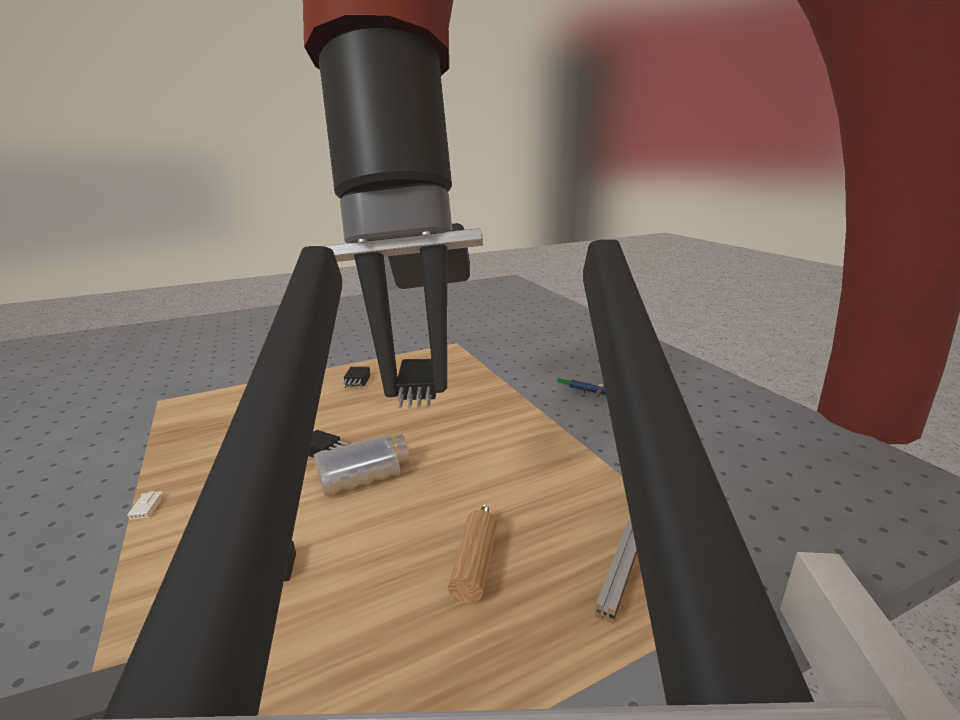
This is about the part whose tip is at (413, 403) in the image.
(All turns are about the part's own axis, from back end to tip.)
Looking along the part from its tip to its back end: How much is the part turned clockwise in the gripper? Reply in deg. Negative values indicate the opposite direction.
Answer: 5

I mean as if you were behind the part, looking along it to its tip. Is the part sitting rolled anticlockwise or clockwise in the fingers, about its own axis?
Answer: anticlockwise
